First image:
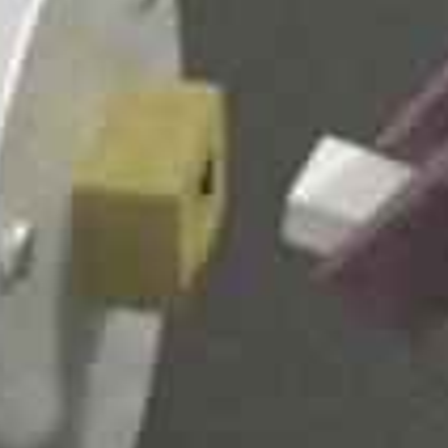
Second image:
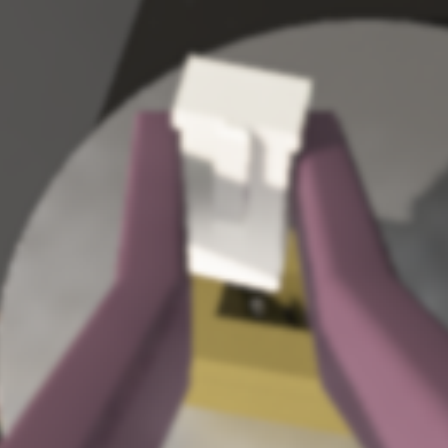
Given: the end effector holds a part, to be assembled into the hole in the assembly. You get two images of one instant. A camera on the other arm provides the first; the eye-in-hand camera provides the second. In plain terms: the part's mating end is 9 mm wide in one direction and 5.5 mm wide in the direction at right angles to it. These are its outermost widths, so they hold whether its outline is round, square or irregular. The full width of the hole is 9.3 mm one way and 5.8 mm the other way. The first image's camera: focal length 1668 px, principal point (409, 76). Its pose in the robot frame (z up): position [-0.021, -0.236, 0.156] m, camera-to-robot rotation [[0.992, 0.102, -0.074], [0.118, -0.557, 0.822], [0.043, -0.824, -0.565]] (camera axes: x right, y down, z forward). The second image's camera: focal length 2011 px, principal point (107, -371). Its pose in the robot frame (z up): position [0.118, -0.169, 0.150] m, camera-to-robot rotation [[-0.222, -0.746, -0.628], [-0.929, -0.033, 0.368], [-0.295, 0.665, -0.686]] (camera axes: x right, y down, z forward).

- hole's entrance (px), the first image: (203, 199)
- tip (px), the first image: (303, 187)
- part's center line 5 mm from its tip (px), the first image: (353, 204)
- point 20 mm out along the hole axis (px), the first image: (414, 222)
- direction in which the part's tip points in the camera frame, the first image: [-0.94, -0.31, 0.16]
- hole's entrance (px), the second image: (269, 296)
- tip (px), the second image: (233, 255)
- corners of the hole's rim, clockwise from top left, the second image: (230, 261), (324, 276), (310, 333), (214, 316)
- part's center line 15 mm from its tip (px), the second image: (239, 147)
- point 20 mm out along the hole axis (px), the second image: (230, 173)
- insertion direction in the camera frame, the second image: [0.22, 0.75, 0.63]
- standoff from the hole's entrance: 9 mm
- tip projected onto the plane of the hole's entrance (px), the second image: (251, 310)
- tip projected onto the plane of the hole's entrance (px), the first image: (205, 176)

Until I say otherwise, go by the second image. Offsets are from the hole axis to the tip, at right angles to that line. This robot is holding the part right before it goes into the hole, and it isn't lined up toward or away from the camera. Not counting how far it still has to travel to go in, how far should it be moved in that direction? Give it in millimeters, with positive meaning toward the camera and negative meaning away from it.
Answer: -1 mm

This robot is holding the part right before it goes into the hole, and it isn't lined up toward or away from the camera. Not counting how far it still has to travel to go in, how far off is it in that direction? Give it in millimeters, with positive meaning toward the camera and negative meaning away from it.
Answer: +1 mm

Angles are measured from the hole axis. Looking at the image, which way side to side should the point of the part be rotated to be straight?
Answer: Right

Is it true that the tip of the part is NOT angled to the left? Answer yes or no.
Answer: no

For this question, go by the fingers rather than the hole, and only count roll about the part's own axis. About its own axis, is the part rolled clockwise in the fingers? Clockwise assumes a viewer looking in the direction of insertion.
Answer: yes

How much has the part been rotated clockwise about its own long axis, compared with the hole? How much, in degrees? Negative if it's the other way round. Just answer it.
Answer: -3
